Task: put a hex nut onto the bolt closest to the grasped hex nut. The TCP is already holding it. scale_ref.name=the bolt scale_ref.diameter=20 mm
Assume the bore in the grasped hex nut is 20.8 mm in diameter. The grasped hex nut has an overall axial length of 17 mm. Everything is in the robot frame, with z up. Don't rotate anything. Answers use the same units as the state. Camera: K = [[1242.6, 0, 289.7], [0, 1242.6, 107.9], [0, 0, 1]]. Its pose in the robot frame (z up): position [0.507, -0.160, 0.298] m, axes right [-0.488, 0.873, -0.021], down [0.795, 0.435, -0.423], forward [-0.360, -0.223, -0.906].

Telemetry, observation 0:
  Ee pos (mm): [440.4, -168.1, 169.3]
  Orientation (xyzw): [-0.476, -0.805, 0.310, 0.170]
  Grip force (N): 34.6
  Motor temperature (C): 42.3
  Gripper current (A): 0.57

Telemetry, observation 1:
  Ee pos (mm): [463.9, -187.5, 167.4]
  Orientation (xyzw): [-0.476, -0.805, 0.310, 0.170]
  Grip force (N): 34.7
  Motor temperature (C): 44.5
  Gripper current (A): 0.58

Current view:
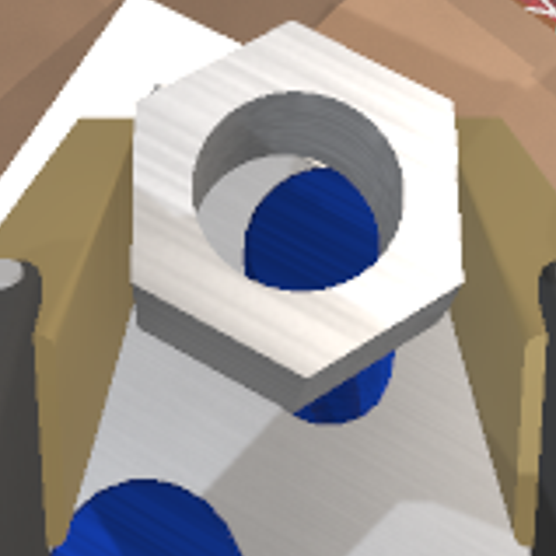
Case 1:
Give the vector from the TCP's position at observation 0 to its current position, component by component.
[23.5, -19.4, -1.9]
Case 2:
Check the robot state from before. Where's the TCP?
[463.9, -187.5, 167.4]
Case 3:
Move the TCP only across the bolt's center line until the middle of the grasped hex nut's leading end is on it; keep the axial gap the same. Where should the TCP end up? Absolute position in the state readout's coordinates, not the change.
[460.8, -183.7, 167.4]
